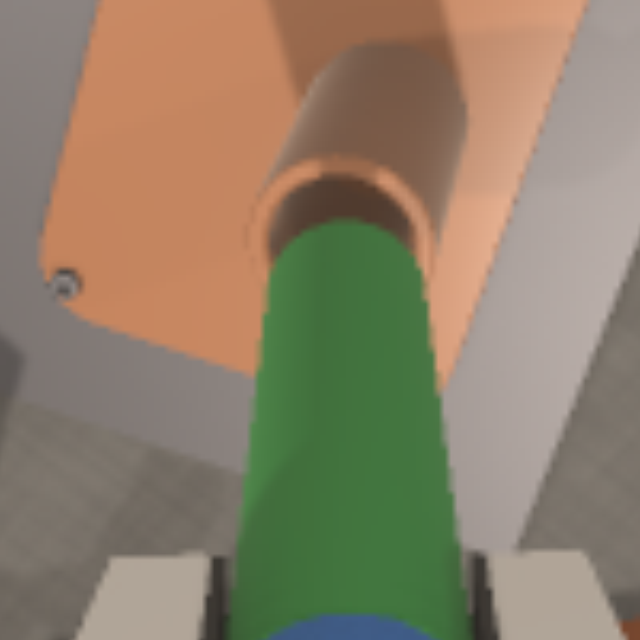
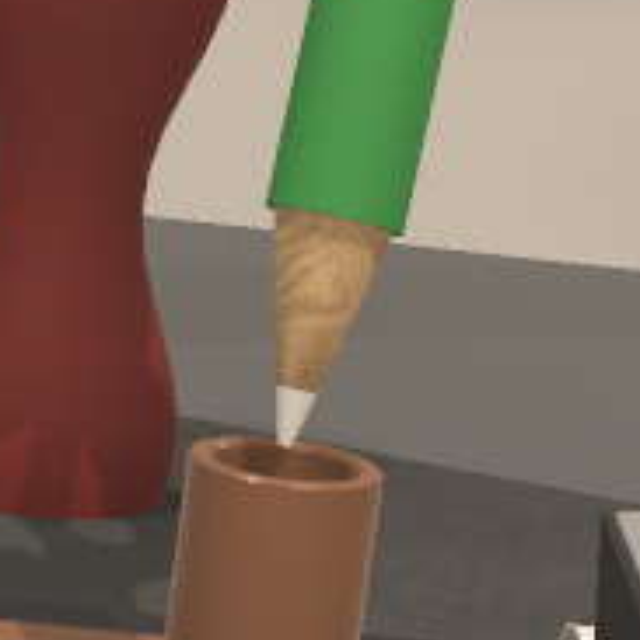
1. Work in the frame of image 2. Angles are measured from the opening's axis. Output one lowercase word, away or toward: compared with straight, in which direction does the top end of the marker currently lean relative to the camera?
away
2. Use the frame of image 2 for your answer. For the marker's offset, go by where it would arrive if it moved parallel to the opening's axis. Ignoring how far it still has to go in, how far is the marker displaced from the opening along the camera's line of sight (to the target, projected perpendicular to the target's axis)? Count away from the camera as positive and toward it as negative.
+3.1 mm
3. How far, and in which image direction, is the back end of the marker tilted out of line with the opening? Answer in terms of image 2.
5° to the right
